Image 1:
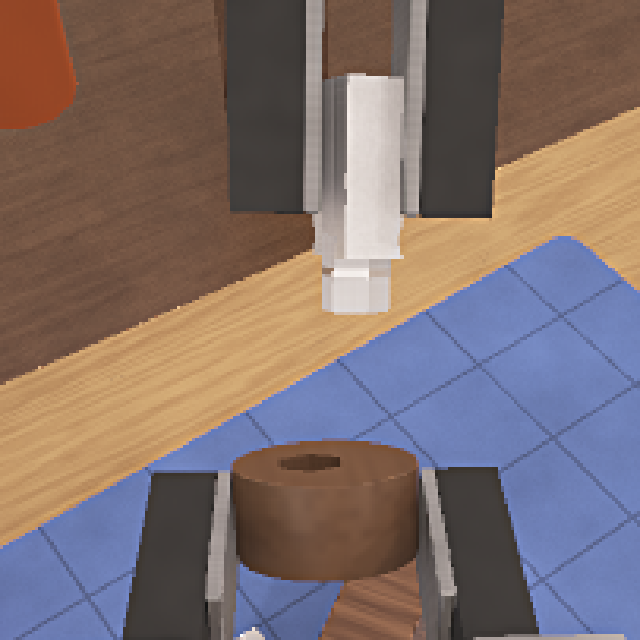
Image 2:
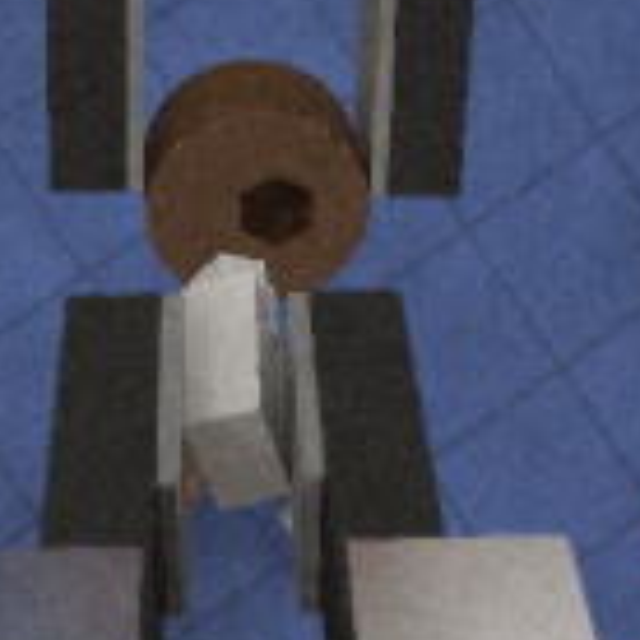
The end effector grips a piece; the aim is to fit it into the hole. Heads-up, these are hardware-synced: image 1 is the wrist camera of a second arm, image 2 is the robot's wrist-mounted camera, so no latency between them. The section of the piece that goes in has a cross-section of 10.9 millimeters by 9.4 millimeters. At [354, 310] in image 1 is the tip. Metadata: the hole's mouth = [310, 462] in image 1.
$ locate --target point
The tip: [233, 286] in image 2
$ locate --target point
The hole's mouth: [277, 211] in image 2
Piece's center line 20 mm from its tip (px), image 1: [357, 175]
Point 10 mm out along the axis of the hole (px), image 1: [308, 404]
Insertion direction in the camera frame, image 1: [0.02, 0.94, 0.34]
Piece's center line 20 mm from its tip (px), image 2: [236, 385]
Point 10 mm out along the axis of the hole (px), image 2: [283, 250]
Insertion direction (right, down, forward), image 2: [-0.11, -0.63, 0.77]
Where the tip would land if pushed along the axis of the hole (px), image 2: [221, 181]
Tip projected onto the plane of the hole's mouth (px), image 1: [358, 468]
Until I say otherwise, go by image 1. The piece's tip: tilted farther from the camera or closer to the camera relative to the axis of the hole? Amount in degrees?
0 degrees
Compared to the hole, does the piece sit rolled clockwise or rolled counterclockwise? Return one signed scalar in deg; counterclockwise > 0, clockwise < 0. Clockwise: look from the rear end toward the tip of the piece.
17
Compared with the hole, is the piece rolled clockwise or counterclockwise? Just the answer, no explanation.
Counterclockwise
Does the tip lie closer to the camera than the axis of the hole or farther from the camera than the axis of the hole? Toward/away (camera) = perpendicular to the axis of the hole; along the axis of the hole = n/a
Closer
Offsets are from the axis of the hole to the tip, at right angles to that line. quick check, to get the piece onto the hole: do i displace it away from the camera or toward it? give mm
away from the camera, 4.7 mm
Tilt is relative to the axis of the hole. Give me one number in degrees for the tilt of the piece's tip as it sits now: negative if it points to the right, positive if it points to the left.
+2°
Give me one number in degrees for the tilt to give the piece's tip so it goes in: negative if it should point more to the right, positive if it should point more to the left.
-2°
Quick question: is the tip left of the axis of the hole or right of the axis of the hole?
Right
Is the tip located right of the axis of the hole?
Yes
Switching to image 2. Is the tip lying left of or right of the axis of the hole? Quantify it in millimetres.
7.1 mm left
